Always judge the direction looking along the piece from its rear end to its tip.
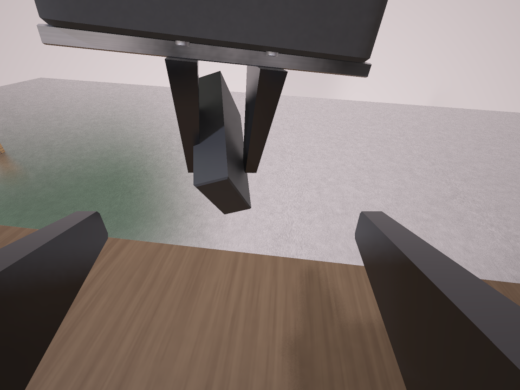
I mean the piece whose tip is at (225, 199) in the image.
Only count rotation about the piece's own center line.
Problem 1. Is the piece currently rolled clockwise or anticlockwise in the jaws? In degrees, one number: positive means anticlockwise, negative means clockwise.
-26

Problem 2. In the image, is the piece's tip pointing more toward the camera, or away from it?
Toward
